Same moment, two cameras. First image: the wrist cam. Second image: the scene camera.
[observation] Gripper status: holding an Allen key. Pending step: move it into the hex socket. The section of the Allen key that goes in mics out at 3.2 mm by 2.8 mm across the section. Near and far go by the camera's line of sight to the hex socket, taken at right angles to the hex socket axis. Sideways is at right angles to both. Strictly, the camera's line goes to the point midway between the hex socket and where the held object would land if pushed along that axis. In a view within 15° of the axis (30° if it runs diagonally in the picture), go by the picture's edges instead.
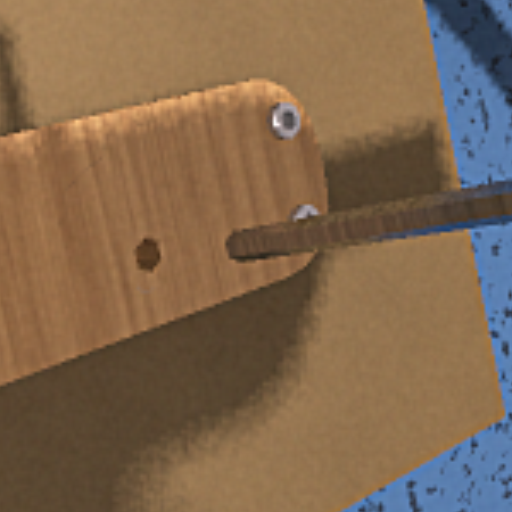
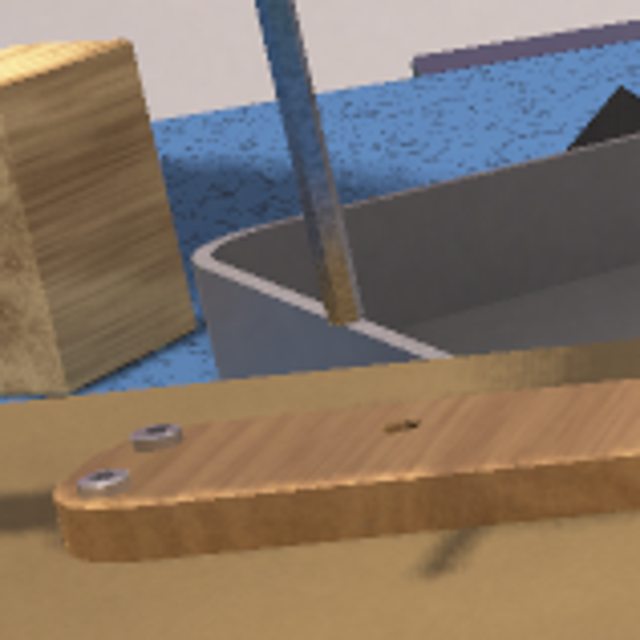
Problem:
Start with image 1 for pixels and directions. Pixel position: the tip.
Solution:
(235, 247)
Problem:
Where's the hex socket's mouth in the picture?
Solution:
(150, 254)
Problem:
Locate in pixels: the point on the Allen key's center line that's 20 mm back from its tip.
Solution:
(386, 221)
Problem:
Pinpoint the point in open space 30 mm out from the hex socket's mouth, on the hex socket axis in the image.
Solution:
(368, 251)
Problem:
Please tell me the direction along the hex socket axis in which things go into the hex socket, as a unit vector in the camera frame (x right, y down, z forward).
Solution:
[-0.55, 0.07, 0.83]
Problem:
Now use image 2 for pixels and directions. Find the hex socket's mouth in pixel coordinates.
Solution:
(399, 426)
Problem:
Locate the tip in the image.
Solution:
(346, 320)
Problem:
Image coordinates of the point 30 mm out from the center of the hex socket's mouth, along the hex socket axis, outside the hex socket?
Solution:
(333, 111)
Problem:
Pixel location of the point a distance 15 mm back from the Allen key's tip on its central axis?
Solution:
(311, 166)
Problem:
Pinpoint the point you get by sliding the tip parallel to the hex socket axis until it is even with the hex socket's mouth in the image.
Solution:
(369, 429)
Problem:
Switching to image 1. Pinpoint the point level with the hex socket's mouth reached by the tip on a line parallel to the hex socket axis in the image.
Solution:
(169, 248)
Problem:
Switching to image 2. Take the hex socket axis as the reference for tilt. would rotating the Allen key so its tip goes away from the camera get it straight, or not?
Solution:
no
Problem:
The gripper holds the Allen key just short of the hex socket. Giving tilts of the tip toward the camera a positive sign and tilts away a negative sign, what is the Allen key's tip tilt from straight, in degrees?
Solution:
-6°
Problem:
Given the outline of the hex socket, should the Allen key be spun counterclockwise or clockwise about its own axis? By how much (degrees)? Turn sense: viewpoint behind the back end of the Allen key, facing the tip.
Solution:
Hard to tell from this view: probably between 12° clockwise and 17° counterclockwise. A closer look or another angle would help.
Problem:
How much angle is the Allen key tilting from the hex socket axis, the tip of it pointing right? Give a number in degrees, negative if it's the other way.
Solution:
1
